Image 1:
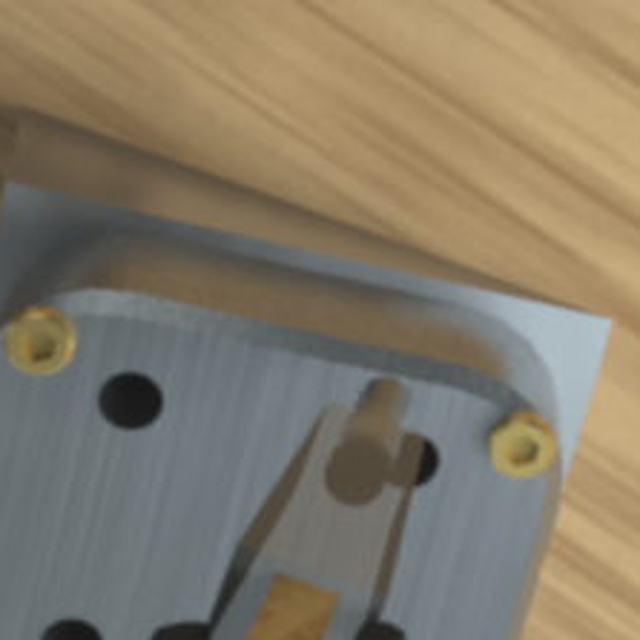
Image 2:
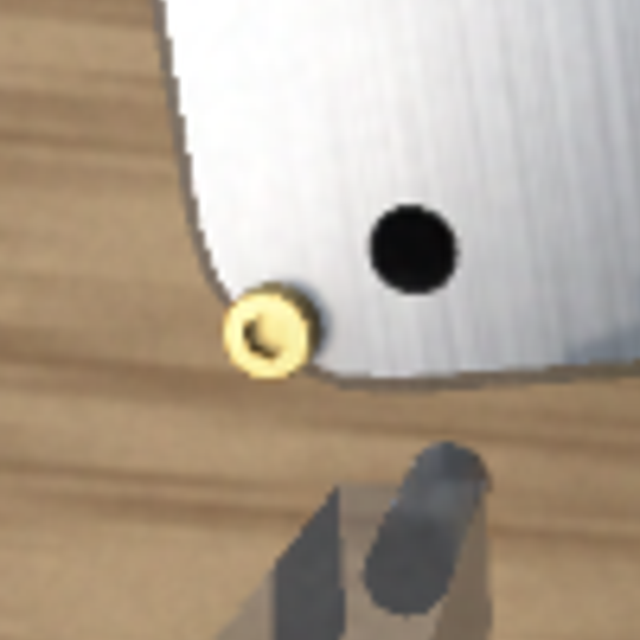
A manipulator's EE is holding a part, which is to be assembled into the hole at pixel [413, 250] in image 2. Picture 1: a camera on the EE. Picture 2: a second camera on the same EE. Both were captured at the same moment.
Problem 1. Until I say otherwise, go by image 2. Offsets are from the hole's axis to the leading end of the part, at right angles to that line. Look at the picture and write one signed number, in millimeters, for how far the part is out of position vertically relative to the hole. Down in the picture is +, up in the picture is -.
+10.6 mm
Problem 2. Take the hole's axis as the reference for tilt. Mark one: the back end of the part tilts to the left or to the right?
right
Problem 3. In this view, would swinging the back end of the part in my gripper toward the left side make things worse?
No
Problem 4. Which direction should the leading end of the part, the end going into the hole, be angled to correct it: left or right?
right
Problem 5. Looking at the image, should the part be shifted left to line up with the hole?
Yes
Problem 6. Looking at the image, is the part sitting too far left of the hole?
No
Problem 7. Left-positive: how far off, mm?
-5.5 mm
